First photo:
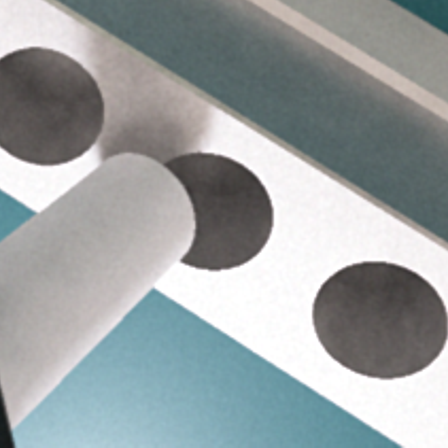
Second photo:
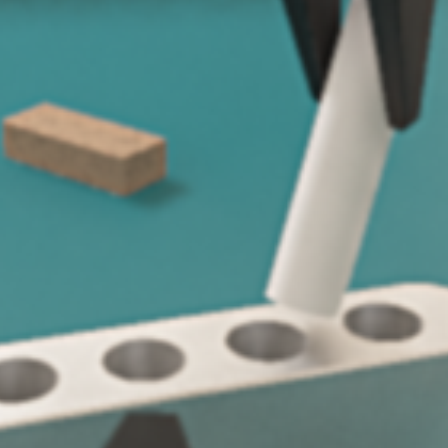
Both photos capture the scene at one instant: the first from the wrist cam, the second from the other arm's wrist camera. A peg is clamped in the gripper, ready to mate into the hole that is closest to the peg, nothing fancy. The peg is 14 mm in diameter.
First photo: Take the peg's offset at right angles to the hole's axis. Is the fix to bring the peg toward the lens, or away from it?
Away from the lens, 1.6 mm.
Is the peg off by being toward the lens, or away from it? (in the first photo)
Toward the lens, 1.6 mm.
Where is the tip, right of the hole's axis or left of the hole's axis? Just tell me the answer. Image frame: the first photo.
left
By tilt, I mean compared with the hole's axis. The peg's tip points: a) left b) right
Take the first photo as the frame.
b
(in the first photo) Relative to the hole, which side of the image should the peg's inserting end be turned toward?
Left
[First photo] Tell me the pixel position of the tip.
[140, 210]
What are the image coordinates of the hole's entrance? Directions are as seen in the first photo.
[207, 212]
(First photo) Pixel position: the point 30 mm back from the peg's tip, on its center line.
[4, 331]
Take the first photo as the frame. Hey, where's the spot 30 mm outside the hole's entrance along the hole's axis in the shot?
[190, 365]
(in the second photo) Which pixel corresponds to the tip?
[303, 303]
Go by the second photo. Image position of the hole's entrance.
[266, 340]
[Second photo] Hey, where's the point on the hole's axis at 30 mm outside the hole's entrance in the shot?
[268, 194]
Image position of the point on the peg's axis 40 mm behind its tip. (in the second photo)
[362, 100]
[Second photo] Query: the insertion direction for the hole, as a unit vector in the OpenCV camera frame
[0.01, 0.93, 0.36]
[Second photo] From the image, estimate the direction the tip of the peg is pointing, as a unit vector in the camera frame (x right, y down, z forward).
[-0.26, 0.96, 0.13]
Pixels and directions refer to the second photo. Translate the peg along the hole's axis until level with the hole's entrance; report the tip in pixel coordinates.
[302, 330]
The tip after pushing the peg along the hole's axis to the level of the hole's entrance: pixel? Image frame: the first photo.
[145, 187]
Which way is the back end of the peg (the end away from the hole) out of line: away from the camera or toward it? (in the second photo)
Away from the camera
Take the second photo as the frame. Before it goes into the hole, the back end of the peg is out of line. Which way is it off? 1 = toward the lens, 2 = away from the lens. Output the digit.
2
